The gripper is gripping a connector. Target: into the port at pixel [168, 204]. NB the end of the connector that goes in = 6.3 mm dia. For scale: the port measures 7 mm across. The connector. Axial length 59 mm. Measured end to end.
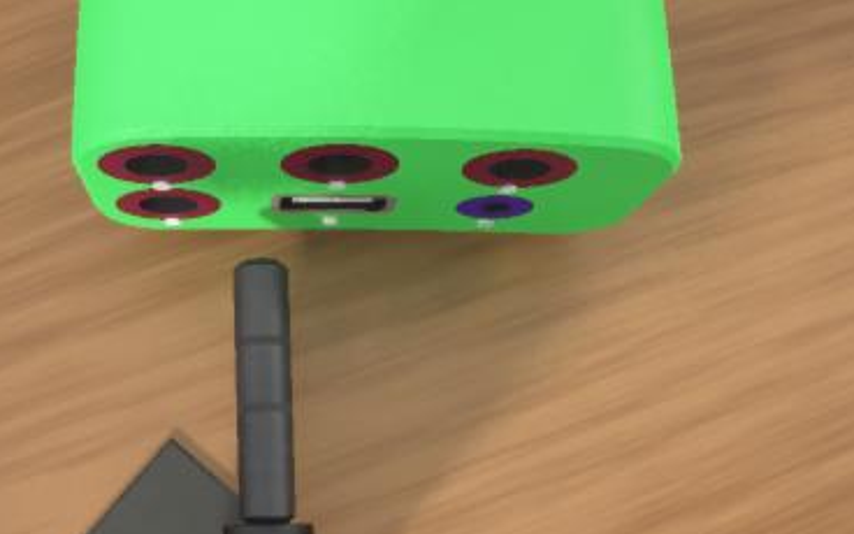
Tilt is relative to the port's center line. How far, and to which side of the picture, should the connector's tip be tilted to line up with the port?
2° to the right
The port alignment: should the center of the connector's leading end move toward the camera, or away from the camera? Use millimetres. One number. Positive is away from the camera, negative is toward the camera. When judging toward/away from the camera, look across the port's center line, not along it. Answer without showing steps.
3.3
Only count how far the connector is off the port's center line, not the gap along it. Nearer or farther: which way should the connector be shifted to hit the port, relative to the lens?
Farther
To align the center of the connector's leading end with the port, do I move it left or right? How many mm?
Left, 10.8 mm
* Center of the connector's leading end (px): (260, 262)
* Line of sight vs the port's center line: 72°
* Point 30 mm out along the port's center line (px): (164, 455)
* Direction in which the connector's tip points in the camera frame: [-0.03, -1.00, 0.04]
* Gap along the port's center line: 8.0 mm
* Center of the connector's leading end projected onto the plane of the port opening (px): (260, 196)
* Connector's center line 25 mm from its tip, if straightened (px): (260, 480)
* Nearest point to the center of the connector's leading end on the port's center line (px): (167, 268)
